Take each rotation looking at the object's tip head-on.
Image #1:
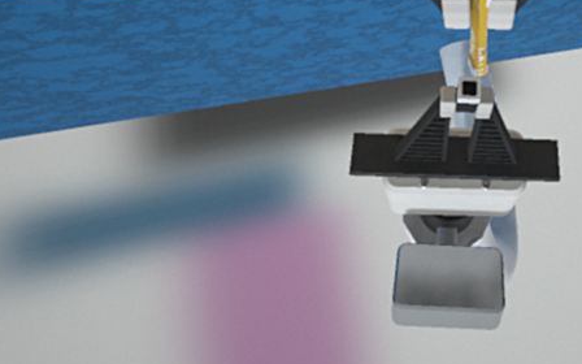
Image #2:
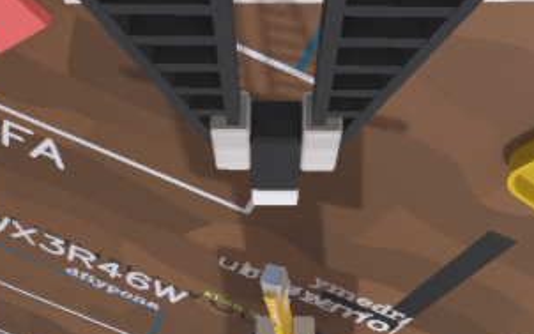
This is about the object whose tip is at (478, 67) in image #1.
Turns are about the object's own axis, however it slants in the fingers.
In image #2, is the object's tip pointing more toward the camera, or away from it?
toward
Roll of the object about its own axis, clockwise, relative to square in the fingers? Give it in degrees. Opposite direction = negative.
+19
